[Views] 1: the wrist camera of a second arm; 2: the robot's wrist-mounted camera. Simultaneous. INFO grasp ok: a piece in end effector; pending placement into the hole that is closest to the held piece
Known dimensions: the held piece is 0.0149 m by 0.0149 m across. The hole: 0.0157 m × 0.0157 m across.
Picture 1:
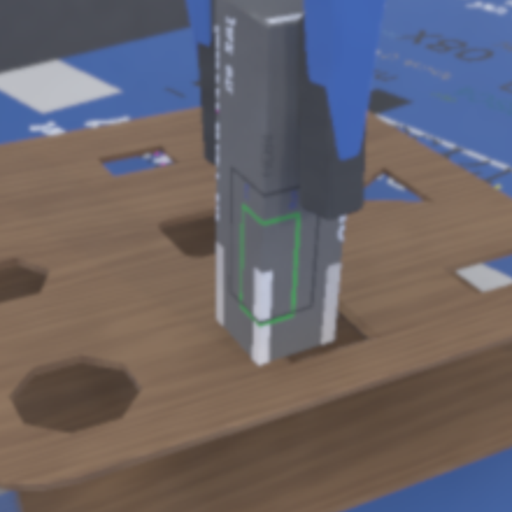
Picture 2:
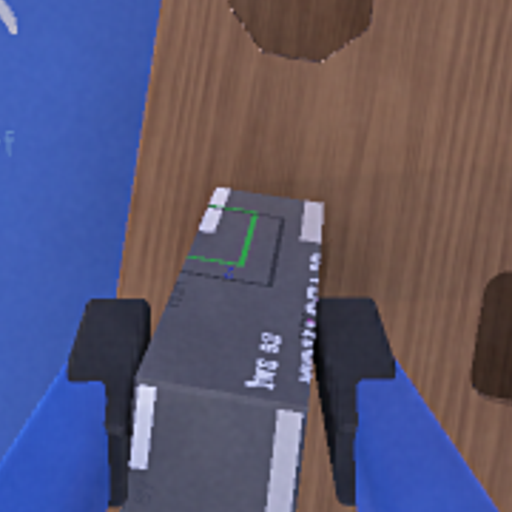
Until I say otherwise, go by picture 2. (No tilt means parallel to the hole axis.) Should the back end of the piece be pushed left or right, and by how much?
Right, 3°
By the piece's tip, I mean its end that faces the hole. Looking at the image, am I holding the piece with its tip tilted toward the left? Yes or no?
No
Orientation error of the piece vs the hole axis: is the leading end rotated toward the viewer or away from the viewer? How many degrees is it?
0 degrees
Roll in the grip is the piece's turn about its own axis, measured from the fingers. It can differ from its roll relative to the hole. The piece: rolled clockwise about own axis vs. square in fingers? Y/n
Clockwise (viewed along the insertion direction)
Yes
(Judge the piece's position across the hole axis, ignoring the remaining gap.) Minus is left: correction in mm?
-0.7 mm
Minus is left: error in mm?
0.7 mm
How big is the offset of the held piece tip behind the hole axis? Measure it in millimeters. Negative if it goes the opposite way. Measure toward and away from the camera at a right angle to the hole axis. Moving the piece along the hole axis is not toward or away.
-6.7
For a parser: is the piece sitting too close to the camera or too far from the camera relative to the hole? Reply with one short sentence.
It is too close to the camera.
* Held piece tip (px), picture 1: (274, 331)
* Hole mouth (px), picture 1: (308, 324)
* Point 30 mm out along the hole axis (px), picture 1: (313, 164)
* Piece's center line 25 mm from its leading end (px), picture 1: (280, 202)
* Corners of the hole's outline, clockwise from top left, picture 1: (248, 314), (323, 293), (369, 334), (290, 358)
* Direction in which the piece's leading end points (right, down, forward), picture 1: [-0.03, 0.76, 0.65]
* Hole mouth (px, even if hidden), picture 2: (255, 293)
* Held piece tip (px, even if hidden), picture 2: (263, 247)
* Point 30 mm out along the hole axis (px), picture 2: (247, 404)
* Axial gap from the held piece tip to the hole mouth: 0.6 mm
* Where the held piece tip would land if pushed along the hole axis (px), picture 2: (263, 246)
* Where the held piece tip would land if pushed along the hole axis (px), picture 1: (274, 334)
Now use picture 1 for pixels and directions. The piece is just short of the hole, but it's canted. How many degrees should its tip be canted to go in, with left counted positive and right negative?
-2°
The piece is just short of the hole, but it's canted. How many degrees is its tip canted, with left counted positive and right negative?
+2°
